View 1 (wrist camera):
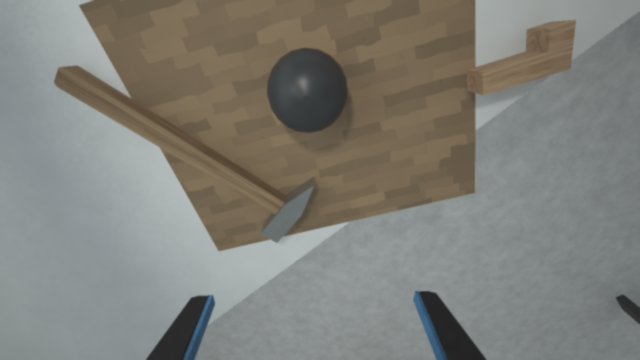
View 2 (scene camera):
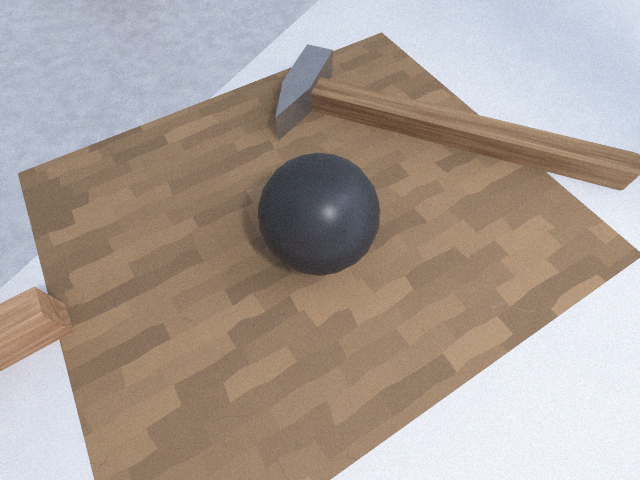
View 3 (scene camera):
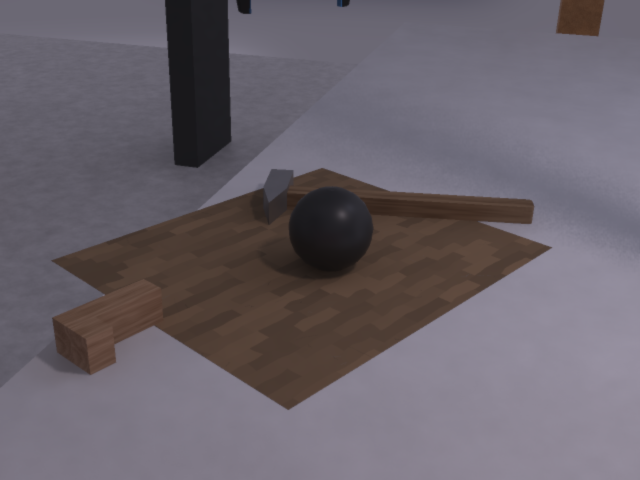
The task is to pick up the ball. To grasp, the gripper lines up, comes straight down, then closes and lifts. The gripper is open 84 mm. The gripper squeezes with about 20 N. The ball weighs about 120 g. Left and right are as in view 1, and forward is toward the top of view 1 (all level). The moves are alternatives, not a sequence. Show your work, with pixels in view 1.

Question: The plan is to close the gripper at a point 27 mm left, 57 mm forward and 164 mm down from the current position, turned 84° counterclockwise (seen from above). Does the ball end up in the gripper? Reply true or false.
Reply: Open fingertips: (279, 138) and (283, 38)
Their height above the table: 48 mm
Way in: clear.
The fingers overlap it by 19 mm from their tips.
They meet a corner or a slope.
That's too steep for friction to hold.
Answer: false

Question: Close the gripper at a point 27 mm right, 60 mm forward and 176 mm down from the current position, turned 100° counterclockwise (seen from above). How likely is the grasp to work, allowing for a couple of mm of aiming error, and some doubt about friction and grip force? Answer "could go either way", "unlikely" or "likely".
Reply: Open fingertips: (335, 34) and (348, 131)
Their height above the table: 36 mm
Way in: clear.
The fingers overlap it by 21 mm from their tips.
They meet a corner or a slope.
That's too steep for friction to hold.
Answer: unlikely

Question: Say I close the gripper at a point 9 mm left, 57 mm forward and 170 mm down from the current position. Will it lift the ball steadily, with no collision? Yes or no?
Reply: Open fingertips: (255, 91) and (350, 91)
Their height above the table: 41 mm
Way in: clear.
The fingers overlap it by 31 mm from their tips.
Width at the pads: 71 mm
Once gripped, the pads press on it about 10° from head-on.
Weight: about 120 g
Center of mass: (307, 92), 1 mm horizontally from the middle of where it's gripped
The pads can hold that.
Answer: Yes
